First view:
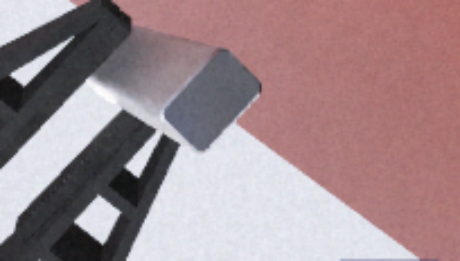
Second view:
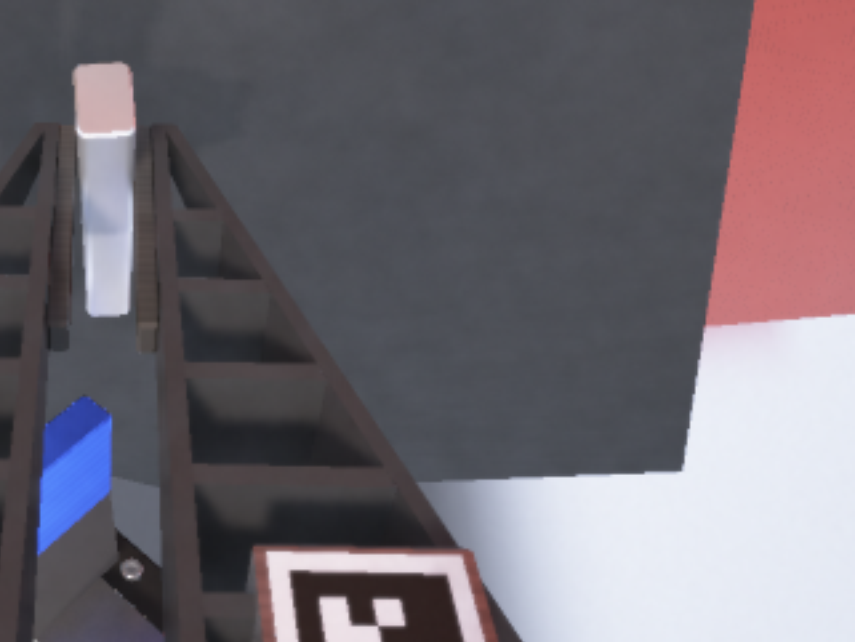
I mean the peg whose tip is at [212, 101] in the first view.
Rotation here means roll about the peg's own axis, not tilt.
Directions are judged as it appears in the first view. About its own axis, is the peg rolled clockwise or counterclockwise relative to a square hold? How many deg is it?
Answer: Clockwise, 4 deg
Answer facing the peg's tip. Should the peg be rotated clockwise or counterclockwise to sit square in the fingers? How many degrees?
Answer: Counterclockwise, 4 deg
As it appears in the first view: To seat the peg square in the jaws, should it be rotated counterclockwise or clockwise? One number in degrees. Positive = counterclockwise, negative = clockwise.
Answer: 4
